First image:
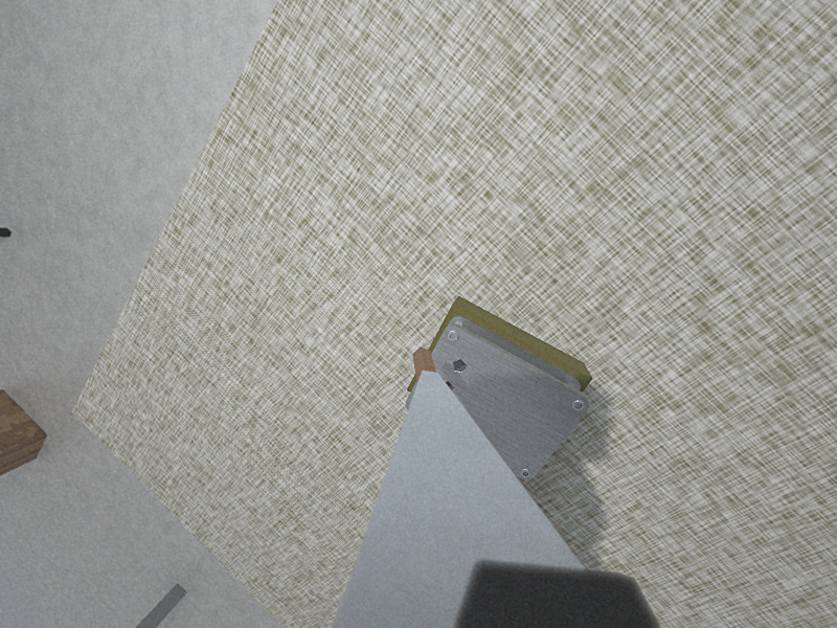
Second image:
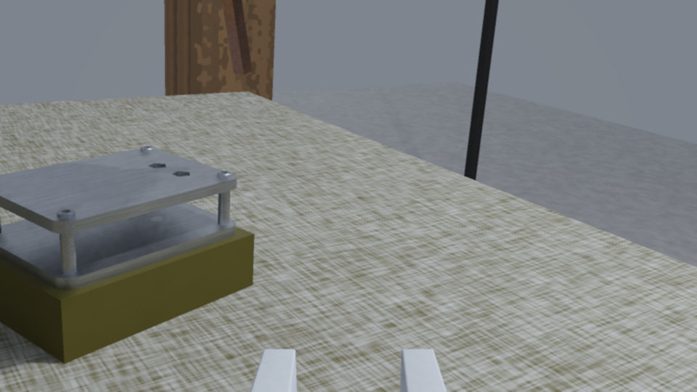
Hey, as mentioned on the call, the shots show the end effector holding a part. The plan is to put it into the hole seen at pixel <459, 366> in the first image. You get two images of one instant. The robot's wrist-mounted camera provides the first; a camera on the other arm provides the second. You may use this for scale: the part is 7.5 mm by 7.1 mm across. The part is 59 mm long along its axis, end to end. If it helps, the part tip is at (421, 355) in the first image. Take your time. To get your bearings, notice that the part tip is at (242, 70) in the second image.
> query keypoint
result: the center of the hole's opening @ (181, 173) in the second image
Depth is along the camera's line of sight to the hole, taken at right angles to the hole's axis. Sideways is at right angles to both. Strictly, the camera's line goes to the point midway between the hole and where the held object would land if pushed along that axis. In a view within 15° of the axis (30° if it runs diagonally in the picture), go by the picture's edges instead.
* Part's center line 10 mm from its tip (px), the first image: (424, 365)
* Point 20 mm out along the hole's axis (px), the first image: (453, 381)
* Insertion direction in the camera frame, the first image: [0.26, -0.24, 0.94]
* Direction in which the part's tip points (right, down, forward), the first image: [-0.08, -0.30, 0.95]
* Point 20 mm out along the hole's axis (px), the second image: (181, 126)
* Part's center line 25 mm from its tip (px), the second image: (233, 12)
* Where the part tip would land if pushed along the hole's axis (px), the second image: (240, 173)
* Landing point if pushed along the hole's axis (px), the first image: (441, 326)
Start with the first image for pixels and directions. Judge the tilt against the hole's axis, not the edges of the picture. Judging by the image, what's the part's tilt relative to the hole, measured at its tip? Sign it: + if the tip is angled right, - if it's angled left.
-19°
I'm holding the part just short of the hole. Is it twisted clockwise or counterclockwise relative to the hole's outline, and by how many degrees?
Counterclockwise, 16 degrees.
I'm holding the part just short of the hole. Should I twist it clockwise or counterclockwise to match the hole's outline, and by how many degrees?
Clockwise, 16 degrees.
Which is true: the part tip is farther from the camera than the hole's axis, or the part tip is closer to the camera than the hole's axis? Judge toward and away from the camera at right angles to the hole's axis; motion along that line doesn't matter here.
Closer
